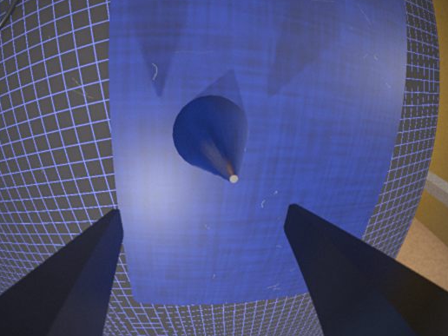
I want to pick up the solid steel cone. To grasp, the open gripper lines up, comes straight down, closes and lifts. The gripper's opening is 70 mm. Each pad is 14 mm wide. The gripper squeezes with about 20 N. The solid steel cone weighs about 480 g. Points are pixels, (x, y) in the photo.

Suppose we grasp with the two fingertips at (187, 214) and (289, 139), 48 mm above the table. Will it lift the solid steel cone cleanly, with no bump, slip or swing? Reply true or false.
false
